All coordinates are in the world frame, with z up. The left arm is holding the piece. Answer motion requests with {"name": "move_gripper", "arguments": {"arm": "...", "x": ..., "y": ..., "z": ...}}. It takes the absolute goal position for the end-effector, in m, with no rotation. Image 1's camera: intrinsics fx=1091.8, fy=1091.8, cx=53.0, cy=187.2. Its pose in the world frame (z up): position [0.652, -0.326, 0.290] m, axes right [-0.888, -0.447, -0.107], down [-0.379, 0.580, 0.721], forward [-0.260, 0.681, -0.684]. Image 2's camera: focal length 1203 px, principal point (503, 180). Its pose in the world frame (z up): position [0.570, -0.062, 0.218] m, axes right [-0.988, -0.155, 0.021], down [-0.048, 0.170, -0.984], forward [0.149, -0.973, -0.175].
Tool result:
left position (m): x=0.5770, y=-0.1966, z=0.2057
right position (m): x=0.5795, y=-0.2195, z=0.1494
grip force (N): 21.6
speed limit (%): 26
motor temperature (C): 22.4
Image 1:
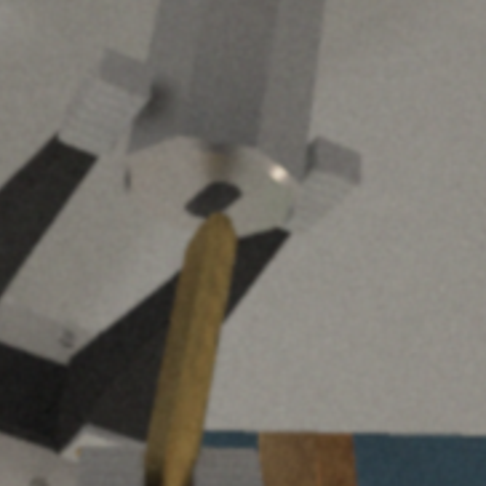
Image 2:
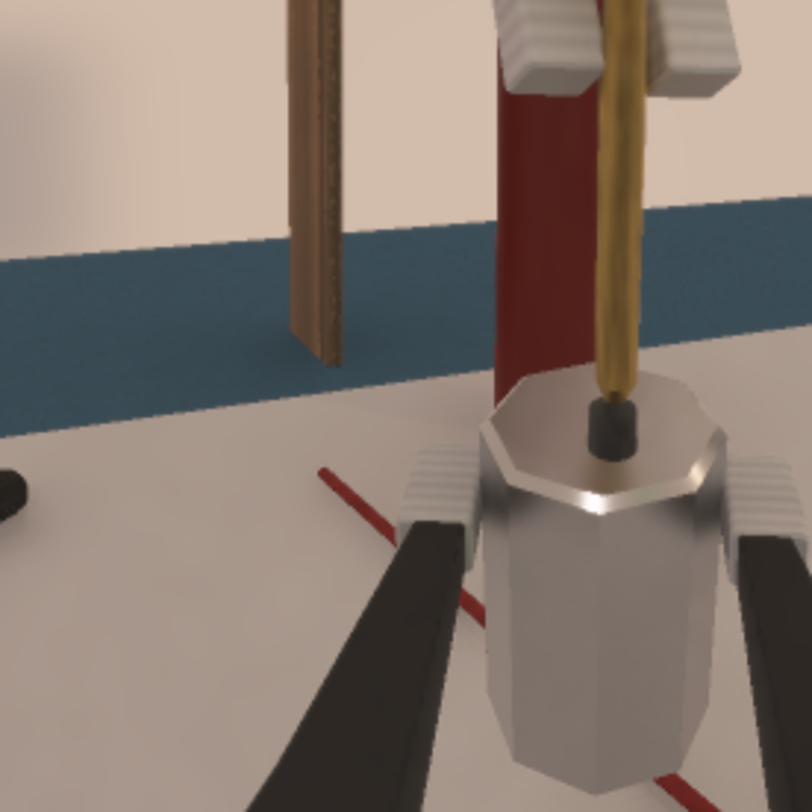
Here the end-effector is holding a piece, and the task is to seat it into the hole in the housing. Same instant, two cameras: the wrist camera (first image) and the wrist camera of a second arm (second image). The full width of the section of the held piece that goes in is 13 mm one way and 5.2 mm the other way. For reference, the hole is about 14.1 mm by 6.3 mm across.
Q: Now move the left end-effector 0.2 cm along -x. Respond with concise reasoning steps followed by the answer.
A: Now at x=0.5770, y=-0.1966, z=0.2057
Move by x=-0.0020, y=0.0000, z=0.0000
x: 0.5770 - 0.0020 = 0.5750
y: -0.1966 + 0.0000 = -0.1966
z: 0.2057 + 0.0000 = 0.2057
Final answer: {"name": "move_gripper", "arguments": {"arm": "left", "x": 0.5750, "y": -0.1966, "z": 0.2057}}
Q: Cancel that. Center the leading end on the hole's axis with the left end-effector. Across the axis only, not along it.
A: {"name": "move_gripper", "arguments": {"arm": "left", "x": 0.5771, "y": -0.1947, "z": 0.2052}}
